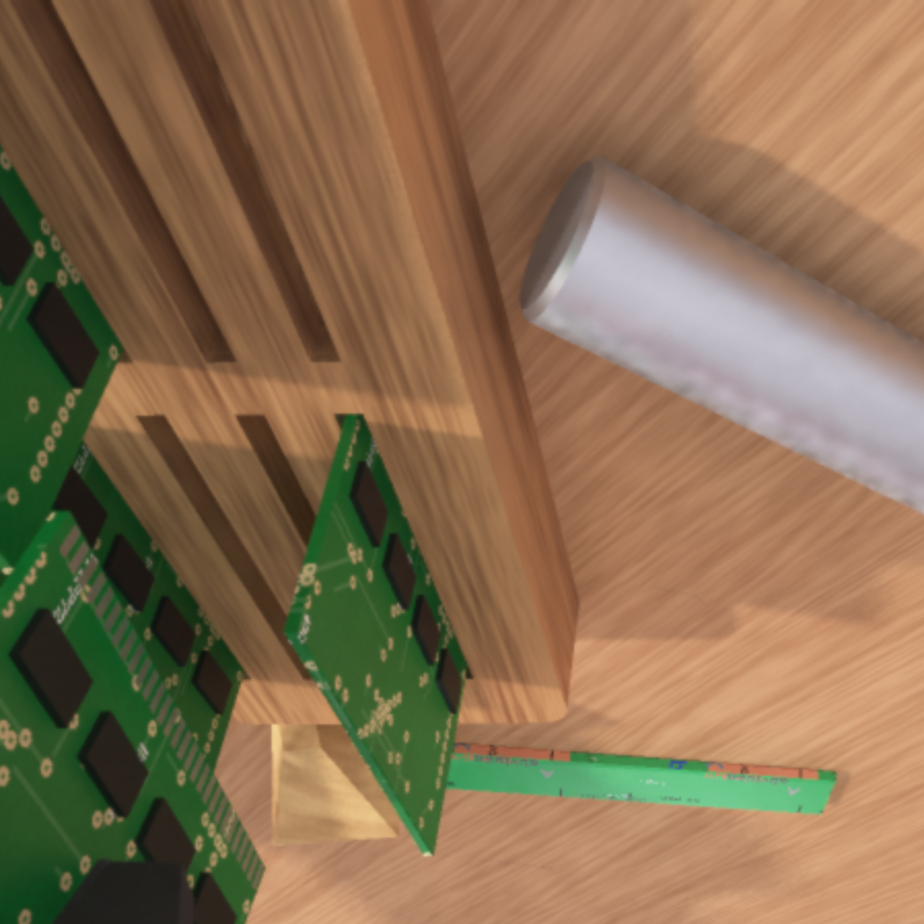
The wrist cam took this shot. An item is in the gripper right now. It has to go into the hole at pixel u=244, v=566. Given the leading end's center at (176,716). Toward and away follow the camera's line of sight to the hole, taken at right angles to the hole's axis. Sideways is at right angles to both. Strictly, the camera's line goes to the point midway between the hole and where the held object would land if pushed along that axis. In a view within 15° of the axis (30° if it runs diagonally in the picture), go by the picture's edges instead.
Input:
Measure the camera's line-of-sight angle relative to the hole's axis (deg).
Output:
56
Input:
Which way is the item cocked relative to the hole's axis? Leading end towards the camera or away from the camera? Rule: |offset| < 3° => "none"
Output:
Away
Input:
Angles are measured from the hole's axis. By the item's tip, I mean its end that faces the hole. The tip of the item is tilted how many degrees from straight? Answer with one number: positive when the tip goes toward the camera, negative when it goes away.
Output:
-9°
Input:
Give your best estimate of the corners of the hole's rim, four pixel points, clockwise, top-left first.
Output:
(135,415), (164,415), (325,679), (303,679)
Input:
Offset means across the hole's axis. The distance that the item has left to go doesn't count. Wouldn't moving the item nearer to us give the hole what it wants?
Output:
No
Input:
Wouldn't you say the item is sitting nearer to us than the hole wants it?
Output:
Yes
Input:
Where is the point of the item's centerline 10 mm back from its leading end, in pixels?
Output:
(141,788)
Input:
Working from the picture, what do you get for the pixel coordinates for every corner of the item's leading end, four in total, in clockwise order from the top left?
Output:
(58,517), (75,517), (264,862), (251,862)
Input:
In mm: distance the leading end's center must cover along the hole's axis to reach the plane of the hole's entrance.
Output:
37.5 mm
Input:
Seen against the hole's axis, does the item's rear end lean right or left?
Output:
Left
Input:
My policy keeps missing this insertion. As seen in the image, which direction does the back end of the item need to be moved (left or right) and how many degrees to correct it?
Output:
Right, 5 degrees
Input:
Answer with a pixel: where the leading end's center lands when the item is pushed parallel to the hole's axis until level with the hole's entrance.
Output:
(260,464)
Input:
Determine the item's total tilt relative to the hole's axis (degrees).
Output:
10
